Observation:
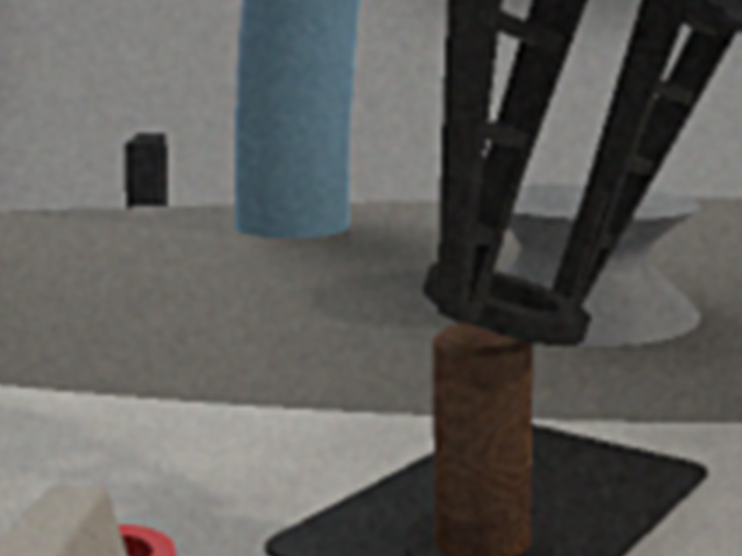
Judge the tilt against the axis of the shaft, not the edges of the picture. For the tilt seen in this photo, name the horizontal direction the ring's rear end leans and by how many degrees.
Right, 16°
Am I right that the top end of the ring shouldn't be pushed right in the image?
Yes
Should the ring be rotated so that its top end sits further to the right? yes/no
no
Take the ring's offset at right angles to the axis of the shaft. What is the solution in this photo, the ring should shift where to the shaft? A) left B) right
A
